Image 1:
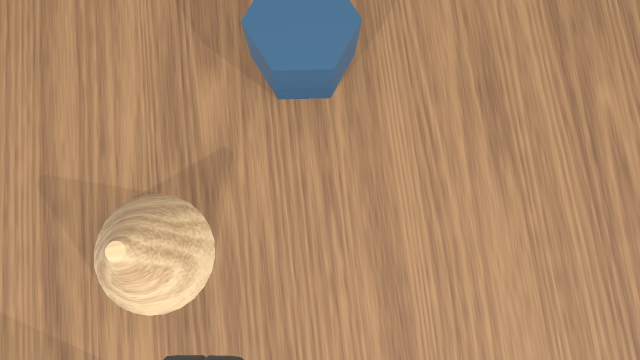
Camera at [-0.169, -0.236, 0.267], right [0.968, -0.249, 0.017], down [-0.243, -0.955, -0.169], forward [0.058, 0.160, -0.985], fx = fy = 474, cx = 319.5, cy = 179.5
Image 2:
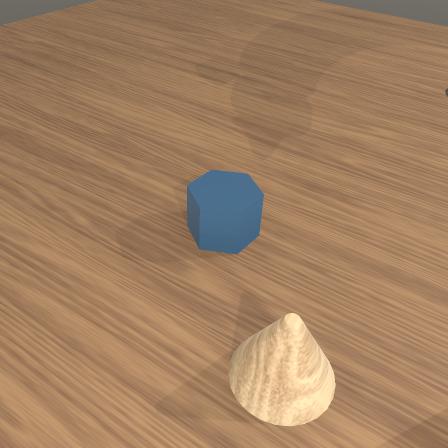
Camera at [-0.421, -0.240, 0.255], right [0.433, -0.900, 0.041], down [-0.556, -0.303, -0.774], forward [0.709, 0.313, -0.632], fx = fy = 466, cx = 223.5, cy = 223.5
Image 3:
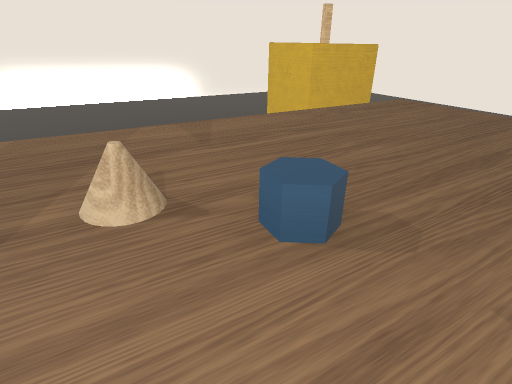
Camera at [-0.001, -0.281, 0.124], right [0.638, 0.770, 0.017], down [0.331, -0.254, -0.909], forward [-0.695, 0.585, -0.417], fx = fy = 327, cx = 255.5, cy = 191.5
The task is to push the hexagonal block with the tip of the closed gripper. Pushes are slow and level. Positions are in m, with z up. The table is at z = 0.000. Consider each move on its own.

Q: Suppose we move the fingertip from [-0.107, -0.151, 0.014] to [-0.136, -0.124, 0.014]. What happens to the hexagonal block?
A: It slides along with almost no turn.

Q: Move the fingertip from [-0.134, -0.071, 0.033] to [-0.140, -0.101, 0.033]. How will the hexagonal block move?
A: It slides along with almost no turn.
